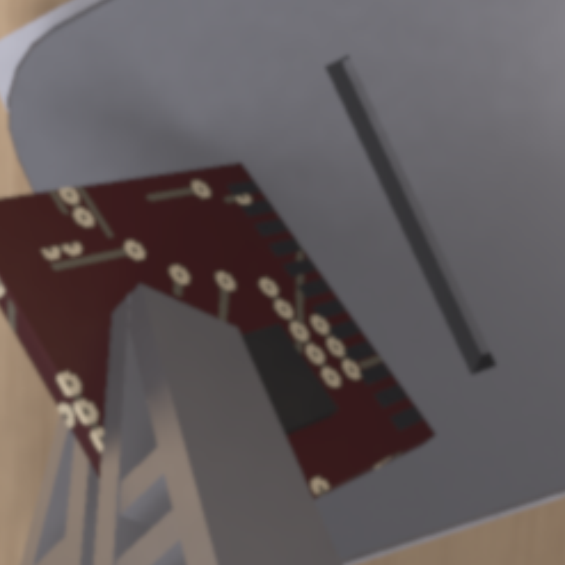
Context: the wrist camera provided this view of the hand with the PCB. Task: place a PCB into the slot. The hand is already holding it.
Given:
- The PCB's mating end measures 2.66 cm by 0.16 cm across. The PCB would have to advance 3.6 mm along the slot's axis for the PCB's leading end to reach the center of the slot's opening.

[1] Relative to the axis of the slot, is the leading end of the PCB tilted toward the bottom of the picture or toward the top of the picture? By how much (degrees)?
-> down, 1 degree

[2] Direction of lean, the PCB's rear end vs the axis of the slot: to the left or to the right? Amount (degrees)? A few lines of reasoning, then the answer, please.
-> Leading end at (329, 296)
30 mm back along its center line: (58, 377)
If it were straight, that would be at (201, 416)
The difference has a component of 155.1 px to the left
At about 15.43 px/mm, that's 155.1 / 15.43 = 10.1 mm
Its rear end leans asin(10.1 / 30) = 20° that way, so its leading end points to the right
Answer: left, 20 degrees

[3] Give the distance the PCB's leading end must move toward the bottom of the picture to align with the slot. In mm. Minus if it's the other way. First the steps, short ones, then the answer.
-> Leading end at (329, 296), slot at (409, 214)
Gap along the axis ≈ 3.6 mm
Pushed straight in, it lands at (340, 286)
Its miss has a component of 77.9 px toward the bottom of the picture
Scale that way ≈ 12.16 px/mm
Offset = 77.9 / 12.16 = 6.4 mm
Answer: -6.4

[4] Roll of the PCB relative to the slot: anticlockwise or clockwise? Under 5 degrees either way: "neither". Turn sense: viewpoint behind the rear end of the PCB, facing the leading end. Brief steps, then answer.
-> Across its leading end, its midline runs from (237, 167) to (431, 439)
Matched to the slot, that would run from (271, 142) to (391, 460)
So it's rolled about 18° anticlockwise
Answer: anticlockwise

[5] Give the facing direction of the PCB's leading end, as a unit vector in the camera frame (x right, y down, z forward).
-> [0.65, -0.06, 0.75]

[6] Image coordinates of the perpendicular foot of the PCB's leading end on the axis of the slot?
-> (400, 222)
